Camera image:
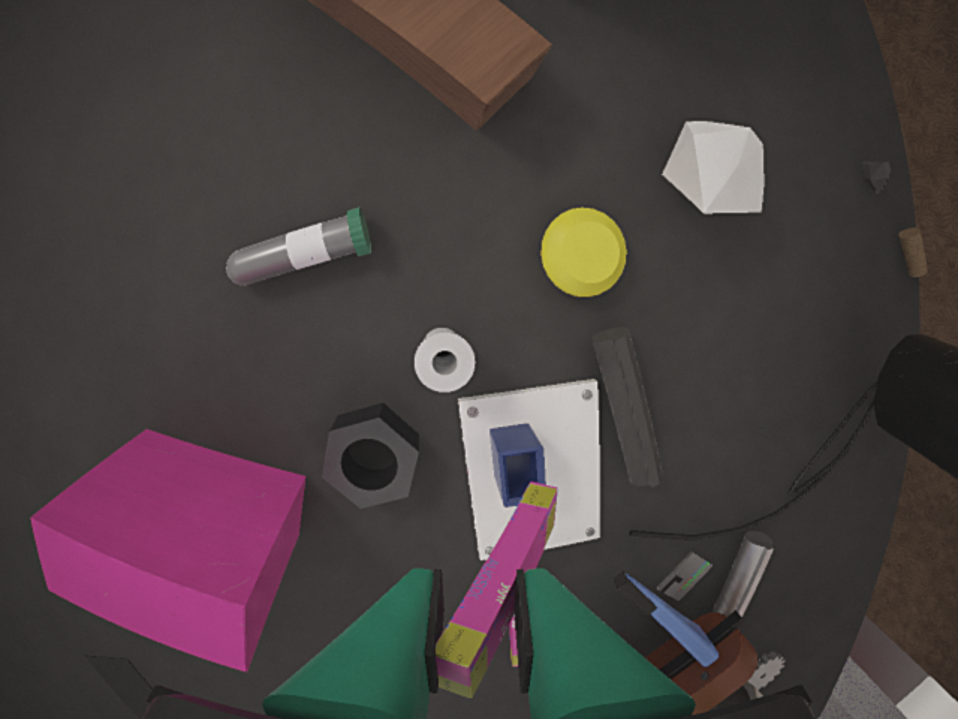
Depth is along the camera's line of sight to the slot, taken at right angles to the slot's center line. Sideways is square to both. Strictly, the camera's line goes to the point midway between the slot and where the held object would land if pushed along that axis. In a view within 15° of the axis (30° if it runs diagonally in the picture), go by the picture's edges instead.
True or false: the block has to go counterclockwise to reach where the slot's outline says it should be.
True.
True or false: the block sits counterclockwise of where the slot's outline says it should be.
False.
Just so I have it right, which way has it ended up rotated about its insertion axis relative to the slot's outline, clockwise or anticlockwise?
Clockwise
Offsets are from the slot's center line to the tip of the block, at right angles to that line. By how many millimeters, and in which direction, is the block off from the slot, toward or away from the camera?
8.5 mm toward the camera
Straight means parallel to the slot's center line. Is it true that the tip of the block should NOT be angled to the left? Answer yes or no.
no
